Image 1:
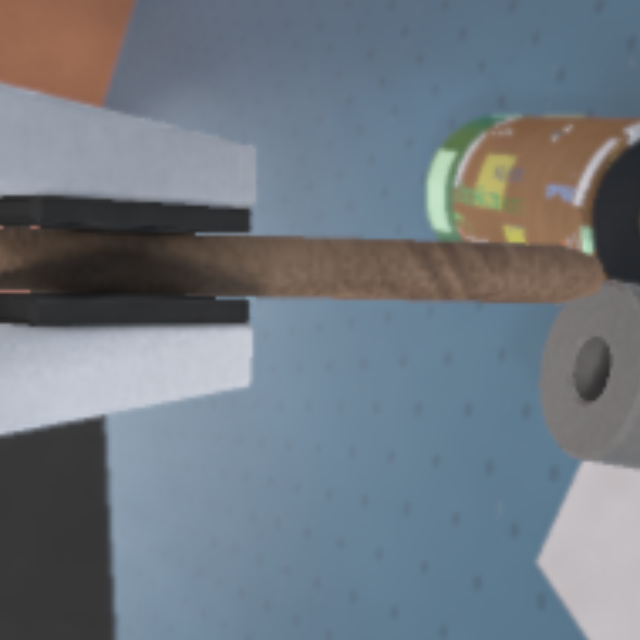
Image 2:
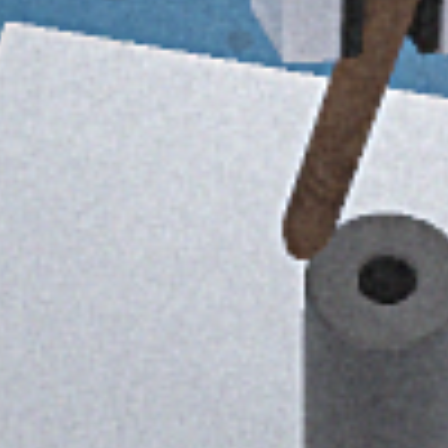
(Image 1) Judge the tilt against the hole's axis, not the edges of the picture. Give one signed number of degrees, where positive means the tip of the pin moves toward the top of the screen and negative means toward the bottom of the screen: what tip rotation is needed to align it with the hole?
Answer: -9
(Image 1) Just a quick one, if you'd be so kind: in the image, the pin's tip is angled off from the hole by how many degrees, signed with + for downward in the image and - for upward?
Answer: -9°
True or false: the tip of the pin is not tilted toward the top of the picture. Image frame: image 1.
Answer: False
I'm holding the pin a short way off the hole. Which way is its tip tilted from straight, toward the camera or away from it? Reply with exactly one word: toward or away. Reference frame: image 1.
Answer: toward
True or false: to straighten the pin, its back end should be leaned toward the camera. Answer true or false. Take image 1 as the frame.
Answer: true
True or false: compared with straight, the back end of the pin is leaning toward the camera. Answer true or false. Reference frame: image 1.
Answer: false
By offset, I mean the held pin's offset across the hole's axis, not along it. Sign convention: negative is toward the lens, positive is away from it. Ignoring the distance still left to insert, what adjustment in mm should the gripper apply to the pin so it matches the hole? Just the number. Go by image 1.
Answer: 2.3
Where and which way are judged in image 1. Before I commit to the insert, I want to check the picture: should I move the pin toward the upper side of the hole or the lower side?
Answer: Move it toward the lower side in the picture.
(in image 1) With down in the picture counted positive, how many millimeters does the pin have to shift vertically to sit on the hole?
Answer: 6.5 mm
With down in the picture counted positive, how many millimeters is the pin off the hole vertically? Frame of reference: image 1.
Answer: -6.5 mm
